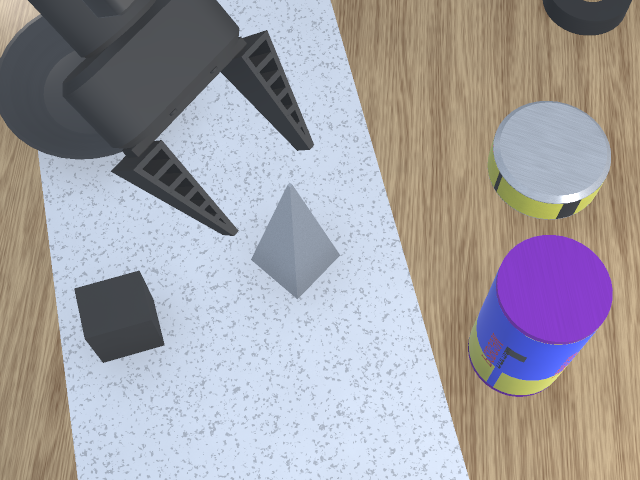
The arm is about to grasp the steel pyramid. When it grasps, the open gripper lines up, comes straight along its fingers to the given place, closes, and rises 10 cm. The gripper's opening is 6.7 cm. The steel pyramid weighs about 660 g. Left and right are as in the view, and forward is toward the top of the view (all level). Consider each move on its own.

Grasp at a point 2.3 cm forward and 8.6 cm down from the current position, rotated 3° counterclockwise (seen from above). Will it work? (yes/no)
no

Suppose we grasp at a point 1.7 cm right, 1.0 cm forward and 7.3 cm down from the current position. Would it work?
Yes

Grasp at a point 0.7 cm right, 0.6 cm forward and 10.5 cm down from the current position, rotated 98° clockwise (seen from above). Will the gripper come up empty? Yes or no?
No

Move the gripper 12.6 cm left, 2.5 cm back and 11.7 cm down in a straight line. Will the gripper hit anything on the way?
Yes

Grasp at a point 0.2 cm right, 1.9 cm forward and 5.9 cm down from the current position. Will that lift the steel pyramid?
No

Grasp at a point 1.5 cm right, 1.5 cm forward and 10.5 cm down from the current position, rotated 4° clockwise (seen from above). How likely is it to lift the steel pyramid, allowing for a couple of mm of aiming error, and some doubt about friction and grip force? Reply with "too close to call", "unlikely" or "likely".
likely

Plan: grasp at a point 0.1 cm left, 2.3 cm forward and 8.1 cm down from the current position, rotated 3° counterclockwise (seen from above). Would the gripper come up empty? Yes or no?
Yes

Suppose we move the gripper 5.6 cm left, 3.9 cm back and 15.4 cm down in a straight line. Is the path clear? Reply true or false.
false

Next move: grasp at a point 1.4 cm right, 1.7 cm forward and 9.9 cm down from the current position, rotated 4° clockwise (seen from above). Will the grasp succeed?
Yes.

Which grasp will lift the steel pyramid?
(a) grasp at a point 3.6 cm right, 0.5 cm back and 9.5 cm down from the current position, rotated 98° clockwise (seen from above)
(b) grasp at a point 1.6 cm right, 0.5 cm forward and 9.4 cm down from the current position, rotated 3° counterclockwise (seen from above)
(b)
